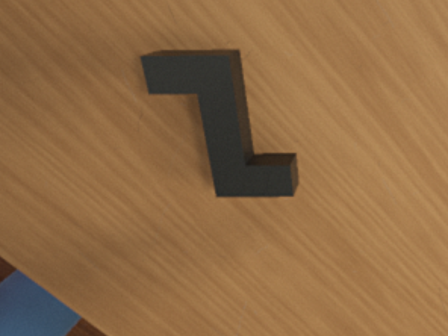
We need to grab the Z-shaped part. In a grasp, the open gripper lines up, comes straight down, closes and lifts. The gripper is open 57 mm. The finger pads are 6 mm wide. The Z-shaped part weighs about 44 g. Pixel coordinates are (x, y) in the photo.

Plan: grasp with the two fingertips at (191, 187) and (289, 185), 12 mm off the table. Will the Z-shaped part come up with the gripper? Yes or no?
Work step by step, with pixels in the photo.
Way in: a finger hits the Z-shaped part at (289, 186).
Answer: No
